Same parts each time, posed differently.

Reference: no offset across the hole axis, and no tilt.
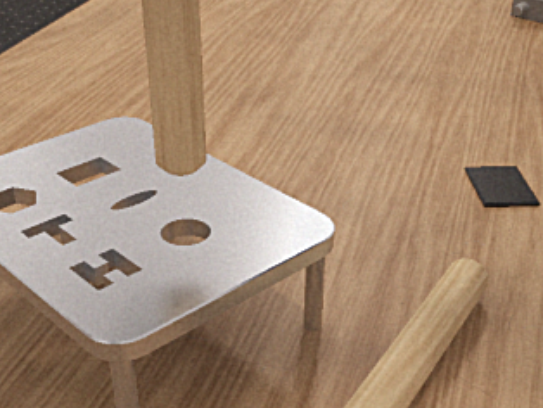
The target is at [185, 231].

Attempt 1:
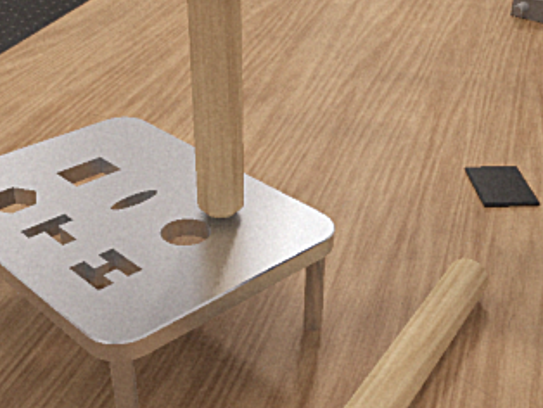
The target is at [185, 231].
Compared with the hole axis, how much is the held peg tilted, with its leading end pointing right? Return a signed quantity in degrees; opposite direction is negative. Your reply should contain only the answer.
-0.1
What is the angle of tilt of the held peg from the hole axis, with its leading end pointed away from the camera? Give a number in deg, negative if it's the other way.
-0.1
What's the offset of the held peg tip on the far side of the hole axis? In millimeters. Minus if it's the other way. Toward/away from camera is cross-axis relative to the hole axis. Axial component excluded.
9
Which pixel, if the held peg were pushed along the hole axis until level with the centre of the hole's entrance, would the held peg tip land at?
[221, 212]
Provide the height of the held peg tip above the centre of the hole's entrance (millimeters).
0 mm

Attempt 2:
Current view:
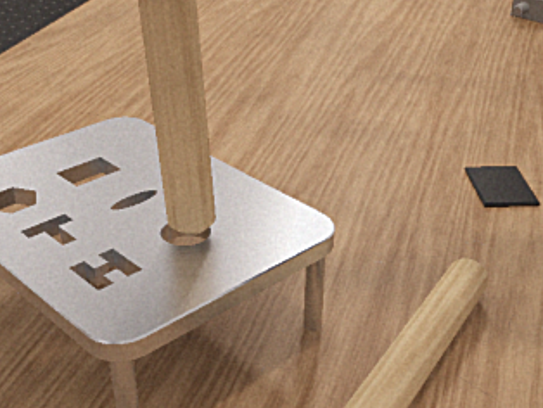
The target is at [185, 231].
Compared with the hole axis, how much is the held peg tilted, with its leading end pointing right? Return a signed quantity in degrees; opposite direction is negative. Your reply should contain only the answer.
2.5
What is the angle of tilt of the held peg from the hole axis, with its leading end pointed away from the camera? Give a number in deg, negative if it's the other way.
1.2
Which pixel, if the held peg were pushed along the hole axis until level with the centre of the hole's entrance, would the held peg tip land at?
[192, 231]
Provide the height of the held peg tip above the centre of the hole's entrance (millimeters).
2 mm

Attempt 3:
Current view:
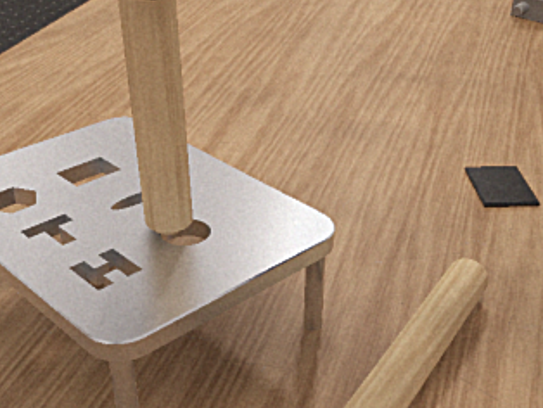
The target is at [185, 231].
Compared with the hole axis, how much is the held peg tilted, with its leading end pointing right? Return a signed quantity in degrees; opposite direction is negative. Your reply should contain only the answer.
0.9
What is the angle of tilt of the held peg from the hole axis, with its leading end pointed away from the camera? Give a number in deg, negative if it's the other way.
2.3
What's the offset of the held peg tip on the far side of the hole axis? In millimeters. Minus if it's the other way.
3
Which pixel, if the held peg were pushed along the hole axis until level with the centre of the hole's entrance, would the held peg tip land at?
[169, 227]
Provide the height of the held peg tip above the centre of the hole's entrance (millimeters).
0 mm

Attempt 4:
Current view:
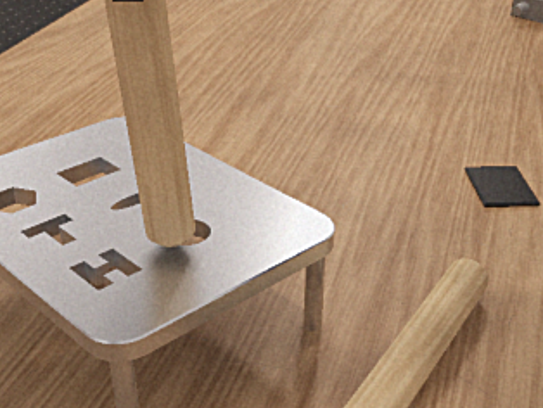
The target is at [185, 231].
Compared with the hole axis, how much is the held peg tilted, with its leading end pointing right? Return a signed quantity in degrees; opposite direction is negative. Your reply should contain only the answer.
3.5
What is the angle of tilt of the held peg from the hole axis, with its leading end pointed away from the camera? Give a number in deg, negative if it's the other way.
1.9
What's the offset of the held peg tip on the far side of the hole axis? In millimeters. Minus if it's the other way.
-6
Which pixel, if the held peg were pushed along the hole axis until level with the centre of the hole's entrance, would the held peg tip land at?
[172, 245]
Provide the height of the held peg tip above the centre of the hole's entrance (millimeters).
2 mm
